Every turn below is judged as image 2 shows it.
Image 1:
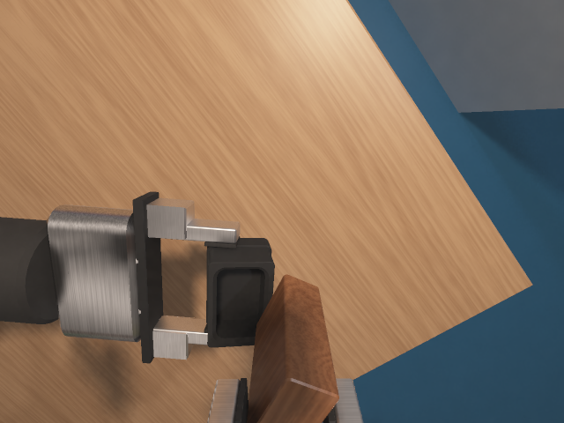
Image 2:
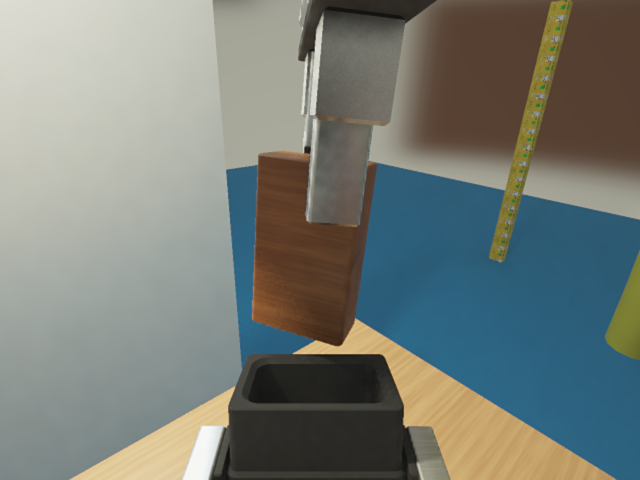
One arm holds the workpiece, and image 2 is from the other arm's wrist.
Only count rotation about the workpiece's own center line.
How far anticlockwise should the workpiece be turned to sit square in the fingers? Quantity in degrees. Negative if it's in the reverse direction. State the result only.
+25.9
